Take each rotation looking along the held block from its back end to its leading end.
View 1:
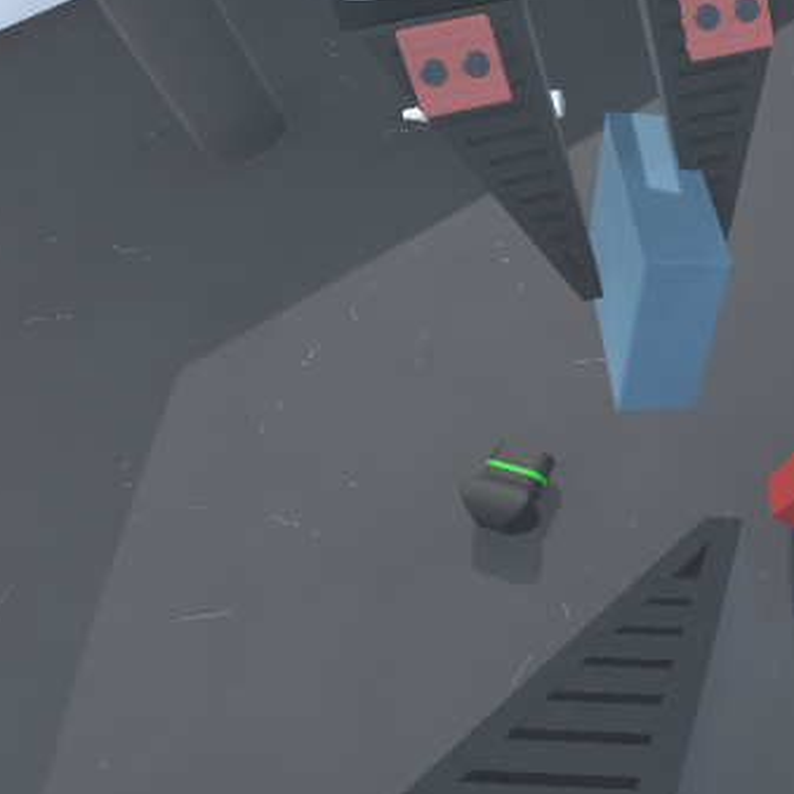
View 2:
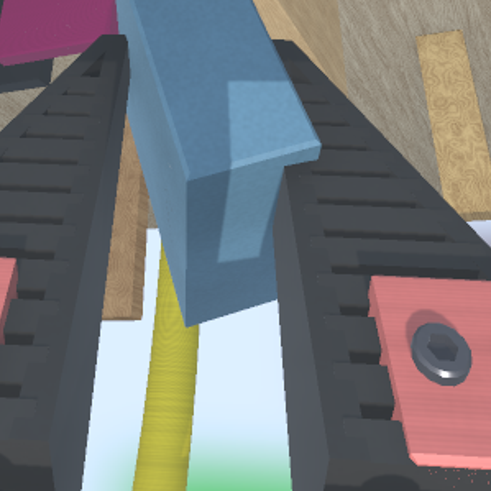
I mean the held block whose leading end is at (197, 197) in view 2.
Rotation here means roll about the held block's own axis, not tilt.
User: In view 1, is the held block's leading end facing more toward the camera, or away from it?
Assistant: toward

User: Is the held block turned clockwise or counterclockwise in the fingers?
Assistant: counterclockwise
